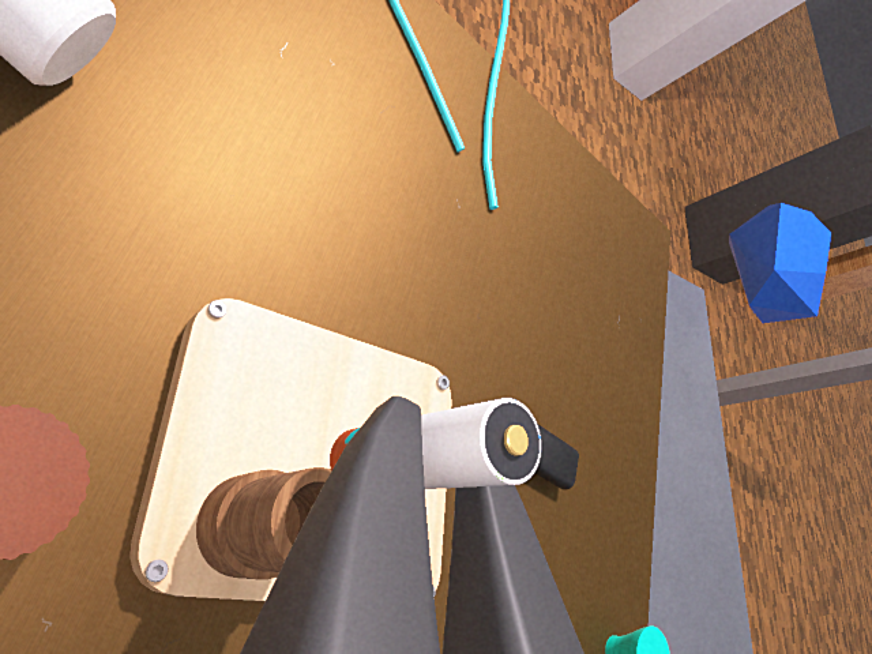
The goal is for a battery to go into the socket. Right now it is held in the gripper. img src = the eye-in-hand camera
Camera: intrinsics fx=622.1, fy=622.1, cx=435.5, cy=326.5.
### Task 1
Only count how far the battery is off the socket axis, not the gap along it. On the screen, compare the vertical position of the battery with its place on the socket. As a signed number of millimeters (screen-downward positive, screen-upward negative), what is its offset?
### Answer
-12 mm
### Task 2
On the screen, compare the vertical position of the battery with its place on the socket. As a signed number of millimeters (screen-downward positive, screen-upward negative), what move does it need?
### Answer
+12 mm
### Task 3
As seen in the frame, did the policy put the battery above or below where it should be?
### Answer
Above
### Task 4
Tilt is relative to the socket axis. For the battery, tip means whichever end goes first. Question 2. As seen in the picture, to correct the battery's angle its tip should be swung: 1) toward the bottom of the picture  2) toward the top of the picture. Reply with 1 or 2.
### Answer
1
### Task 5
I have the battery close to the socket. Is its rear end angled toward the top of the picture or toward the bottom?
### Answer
Bottom
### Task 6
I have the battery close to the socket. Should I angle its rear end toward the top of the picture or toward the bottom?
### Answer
Top
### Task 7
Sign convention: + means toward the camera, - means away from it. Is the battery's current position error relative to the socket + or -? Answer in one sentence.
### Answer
The error is -.
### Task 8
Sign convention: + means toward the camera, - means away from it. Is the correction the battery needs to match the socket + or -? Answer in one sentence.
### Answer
The correction is +.
